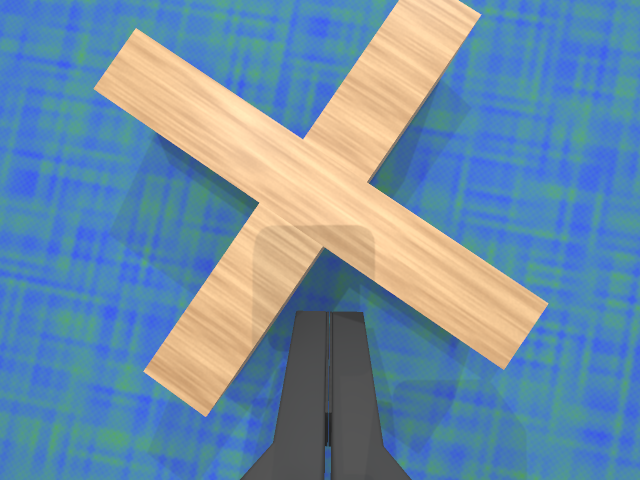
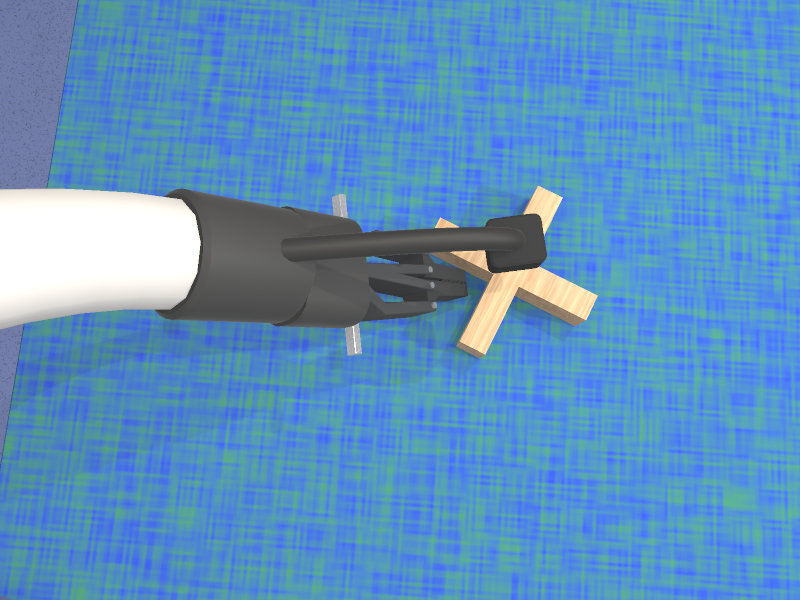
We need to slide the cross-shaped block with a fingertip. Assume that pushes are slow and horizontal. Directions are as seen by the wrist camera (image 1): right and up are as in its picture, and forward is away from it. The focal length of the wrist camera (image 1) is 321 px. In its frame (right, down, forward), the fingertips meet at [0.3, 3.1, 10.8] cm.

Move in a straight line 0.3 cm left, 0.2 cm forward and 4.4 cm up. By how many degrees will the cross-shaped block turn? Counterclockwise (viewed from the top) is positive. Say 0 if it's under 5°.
0

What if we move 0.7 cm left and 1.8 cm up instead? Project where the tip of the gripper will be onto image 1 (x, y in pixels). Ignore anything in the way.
[307, 280]

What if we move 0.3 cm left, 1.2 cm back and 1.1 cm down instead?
[321, 381]
